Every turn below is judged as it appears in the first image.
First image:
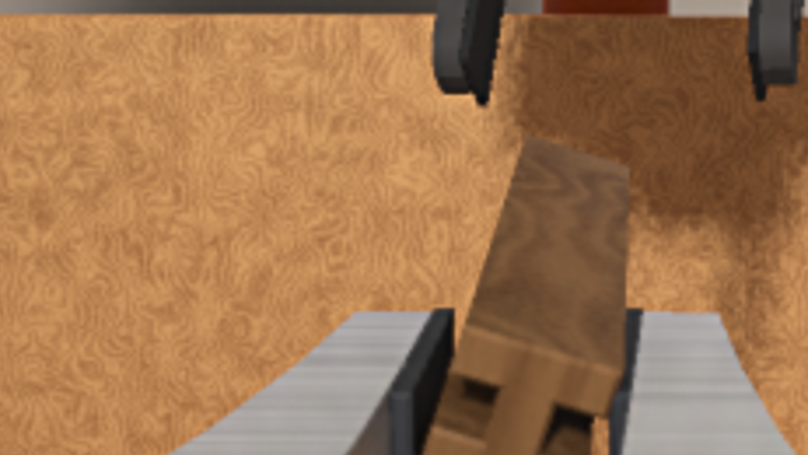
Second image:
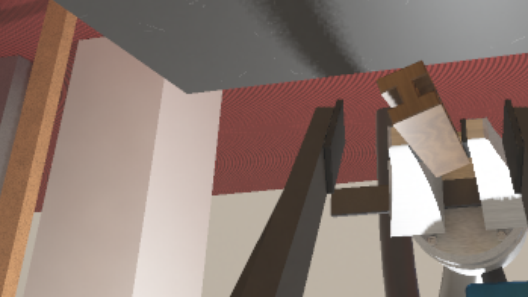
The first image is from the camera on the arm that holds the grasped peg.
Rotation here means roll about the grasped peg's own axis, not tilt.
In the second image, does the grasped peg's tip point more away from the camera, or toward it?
toward
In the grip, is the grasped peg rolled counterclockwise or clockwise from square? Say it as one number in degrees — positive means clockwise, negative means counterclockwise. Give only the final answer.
18
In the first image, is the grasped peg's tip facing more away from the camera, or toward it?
away
